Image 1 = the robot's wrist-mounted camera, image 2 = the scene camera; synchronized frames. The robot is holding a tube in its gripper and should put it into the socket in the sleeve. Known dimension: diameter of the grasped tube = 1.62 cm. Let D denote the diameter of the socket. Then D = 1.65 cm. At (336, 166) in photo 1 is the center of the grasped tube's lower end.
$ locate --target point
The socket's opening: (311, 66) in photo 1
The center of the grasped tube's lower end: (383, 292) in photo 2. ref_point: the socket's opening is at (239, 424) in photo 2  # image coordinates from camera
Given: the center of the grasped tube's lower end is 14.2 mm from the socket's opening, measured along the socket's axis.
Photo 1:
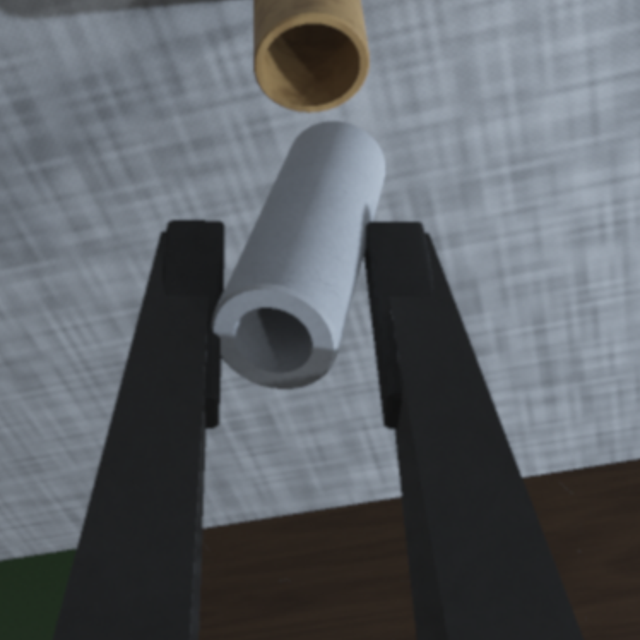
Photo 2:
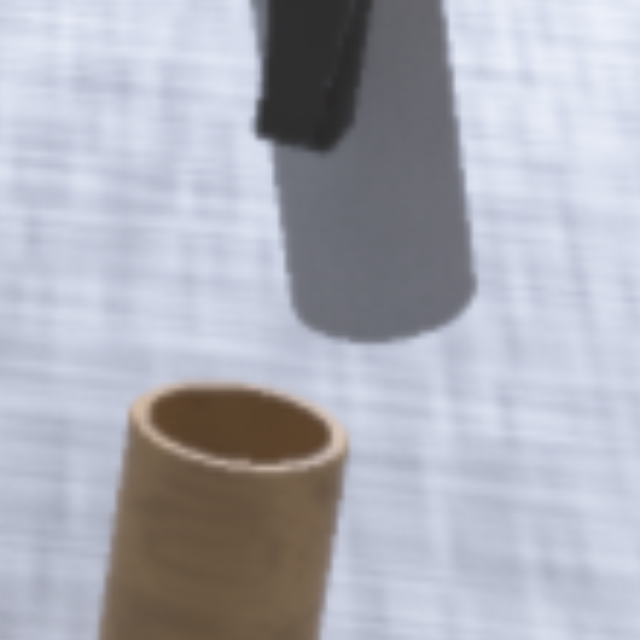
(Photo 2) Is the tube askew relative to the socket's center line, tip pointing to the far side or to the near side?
far side

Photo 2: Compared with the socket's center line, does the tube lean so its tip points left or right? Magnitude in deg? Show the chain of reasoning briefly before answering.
Tip at (383, 292)
10 mm back along its center line: (371, 199)
If it were straight, that would be at (399, 190)
The difference has a component of 25.9 px left
At about 11.66 px/mm, that's 25.9 / 11.66 = 2.2 mm
Its tail end leans asin(2.2 / 10) = 13° that way, so its tip points right
=> right, 13°
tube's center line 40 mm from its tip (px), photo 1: (286, 304)
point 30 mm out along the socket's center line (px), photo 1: (320, 179)
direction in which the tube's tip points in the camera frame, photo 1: [0.23, -0.50, 0.83]
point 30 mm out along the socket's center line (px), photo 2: (284, 121)
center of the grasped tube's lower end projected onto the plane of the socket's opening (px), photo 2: (360, 434)
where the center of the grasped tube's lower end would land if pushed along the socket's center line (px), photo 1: (331, 115)

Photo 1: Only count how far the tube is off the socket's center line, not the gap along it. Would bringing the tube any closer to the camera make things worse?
No

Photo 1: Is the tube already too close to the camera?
No

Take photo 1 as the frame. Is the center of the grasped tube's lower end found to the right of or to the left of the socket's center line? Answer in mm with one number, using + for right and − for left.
2.6
